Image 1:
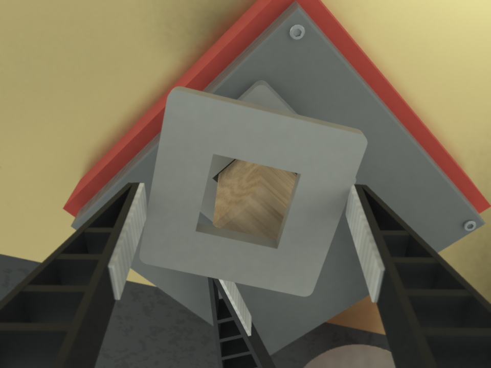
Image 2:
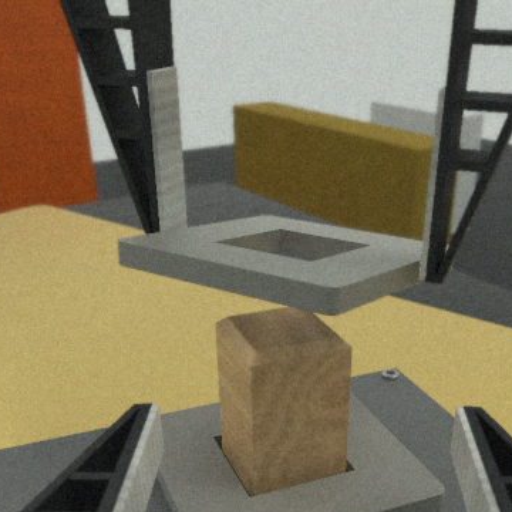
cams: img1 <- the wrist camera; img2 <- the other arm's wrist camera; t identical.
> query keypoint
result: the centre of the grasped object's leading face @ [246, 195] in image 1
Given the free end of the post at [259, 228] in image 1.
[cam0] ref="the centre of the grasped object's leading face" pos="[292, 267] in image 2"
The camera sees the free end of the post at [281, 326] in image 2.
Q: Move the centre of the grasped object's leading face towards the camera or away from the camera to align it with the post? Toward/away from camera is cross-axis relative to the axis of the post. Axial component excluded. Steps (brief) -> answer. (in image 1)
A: Image 1: leading end at [246, 195], post at [259, 228]
Image 2: leading end at [292, 267], post at [281, 326]
Let g be the gap along the axis, d the offset away from image 1's camera, and s the offset to the right in image 1
s ≈ -4.0 mm
In image 1 it looks -10.1 mm out along the axis: 0.6 g + 0.8 d + 0.02 s = -10.1
In image 2 it looks 13.5 mm out along the axis: 0.91 g - 0.39 d - 0.15 s = 13.5
Solving: g = 6.7 mm, d = -17.5 mm
Answer: Away
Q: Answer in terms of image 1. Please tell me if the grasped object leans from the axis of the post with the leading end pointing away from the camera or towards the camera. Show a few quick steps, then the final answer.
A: Leading end at [246, 195]
10 mm back along its center line: [246, 210]
If it were straight, that would be at [246, 214]
The difference has a component of 3.8 px towards the camera
At about 2.86 px/mm, that's 3.8 / 2.86 = 1.3 mm
Its rear end leans asin(1.3 / 10) = 7° that way, so its leading end points away from the camera
Answer: Away
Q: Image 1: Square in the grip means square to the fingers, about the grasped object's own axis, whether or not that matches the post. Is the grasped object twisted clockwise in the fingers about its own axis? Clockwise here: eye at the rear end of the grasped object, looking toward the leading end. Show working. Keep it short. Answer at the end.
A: Across its leading end, its midline runs from [155, 175] to [335, 215]
Square in the fingers, that would run from [154, 194] to [339, 196]
So it's rolled about 13° clockwise
Answer: Yes
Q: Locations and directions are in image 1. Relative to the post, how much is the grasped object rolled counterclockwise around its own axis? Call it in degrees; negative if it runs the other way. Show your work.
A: Across its leading end, its midline runs from [155, 175] to [335, 215]
Matched to the post, that would run from [178, 131] to [307, 252]
So it's rolled about 32° counterclockwise
Answer: 32
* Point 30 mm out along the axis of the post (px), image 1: [260, 292]
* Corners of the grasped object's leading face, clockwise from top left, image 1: [171, 83], [366, 130], [308, 288], [141, 253]
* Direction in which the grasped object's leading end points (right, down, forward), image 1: [0.01, -0.41, 0.91]
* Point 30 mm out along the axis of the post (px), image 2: [280, 182]
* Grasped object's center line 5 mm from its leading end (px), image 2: [293, 245]
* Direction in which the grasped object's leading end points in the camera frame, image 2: [-0.06, 0.91, 0.40]
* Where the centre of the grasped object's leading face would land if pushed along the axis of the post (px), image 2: [292, 294]
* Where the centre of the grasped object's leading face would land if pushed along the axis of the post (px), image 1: [247, 184]
